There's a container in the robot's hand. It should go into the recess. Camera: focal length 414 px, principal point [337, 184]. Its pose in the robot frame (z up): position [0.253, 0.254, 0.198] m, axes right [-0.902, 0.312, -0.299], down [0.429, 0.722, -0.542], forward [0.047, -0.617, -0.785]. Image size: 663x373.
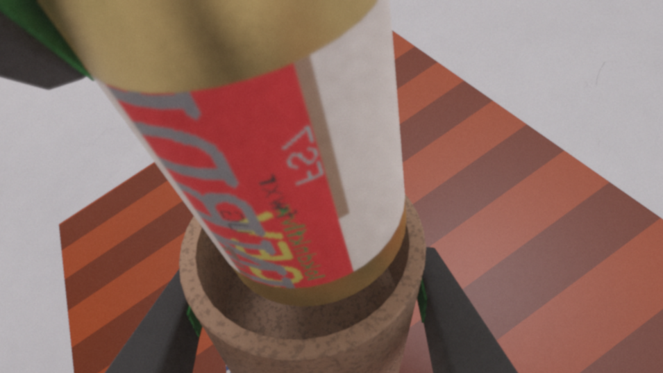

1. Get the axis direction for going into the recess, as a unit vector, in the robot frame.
[0.30, 0.05, -0.95]
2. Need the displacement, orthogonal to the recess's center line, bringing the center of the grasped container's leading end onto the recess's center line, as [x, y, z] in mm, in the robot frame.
[3.1, -0.4, 1.0]
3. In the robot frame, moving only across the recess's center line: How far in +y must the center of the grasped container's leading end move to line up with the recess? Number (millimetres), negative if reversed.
-0.4
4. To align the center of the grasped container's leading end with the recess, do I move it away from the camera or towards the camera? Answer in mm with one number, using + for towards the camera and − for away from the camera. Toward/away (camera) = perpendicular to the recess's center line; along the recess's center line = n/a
+0.1
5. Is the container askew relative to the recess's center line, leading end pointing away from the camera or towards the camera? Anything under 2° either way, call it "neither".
neither
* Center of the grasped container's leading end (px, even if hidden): [316, 225]
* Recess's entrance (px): [303, 235]
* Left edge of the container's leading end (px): [240, 242]
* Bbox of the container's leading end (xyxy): [240, 167, 396, 300]
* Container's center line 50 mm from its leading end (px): [236, 5]
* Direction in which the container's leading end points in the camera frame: [0.17, 0.64, 0.75]
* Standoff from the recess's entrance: 2.8 mm
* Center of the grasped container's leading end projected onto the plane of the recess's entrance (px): [317, 233]
